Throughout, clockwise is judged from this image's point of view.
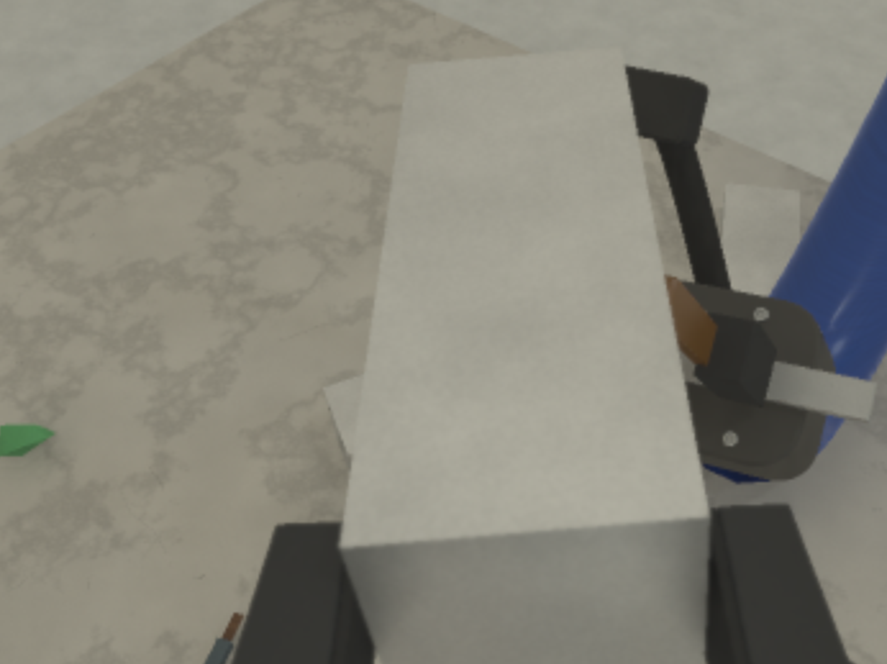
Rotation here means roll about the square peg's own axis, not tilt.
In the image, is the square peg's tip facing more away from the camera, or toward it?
away
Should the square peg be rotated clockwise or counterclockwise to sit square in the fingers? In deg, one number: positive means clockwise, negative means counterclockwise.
4.0
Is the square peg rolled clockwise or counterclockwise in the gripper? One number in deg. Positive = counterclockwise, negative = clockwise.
4.0
